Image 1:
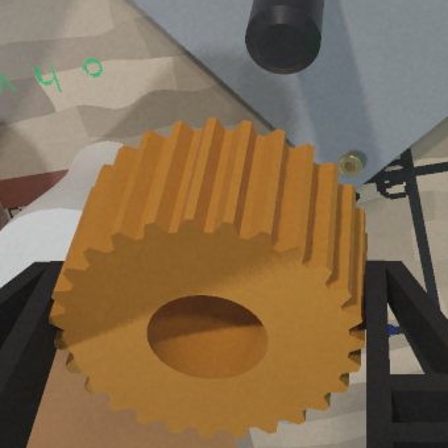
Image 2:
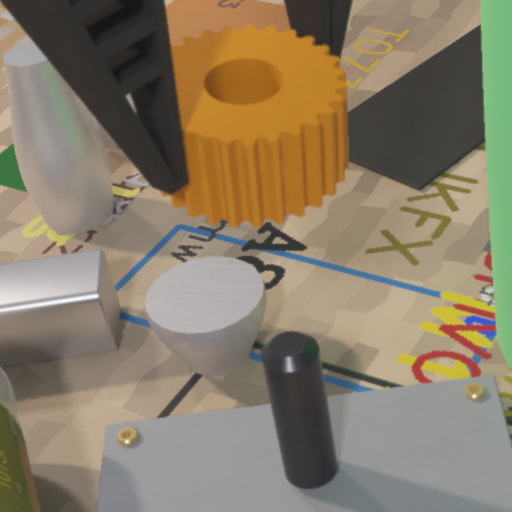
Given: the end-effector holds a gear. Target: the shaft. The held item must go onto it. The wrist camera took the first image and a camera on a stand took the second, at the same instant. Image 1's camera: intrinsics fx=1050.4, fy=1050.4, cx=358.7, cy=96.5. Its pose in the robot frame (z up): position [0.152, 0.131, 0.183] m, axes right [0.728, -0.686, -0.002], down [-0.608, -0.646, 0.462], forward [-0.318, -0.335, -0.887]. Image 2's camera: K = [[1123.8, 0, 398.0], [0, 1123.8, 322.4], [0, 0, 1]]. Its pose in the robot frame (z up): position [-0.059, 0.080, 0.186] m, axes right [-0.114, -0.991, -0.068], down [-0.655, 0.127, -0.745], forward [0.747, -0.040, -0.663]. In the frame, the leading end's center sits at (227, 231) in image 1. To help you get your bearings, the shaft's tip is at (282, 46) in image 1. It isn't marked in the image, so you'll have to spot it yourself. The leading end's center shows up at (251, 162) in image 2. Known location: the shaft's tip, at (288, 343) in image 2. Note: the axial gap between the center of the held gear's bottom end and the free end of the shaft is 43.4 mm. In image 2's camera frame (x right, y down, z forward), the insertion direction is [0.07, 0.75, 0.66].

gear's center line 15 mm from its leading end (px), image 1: (208, 333)
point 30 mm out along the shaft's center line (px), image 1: (265, 150)
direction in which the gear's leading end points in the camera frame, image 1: [0.02, -0.57, 0.82]
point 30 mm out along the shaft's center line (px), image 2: (265, 215)
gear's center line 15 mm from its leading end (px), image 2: (244, 84)
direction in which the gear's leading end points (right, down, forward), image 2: [-0.02, 0.68, 0.73]
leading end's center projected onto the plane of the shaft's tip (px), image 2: (287, 358)
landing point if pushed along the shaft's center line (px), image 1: (261, 62)
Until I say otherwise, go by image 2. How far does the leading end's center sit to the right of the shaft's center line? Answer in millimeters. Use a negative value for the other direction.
-0.6
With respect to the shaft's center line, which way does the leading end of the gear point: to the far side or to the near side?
far side
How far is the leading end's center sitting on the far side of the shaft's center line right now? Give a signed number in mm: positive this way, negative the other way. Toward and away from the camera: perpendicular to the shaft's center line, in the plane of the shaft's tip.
-4.1
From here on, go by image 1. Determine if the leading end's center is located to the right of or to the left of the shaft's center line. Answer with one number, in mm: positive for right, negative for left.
-2.6
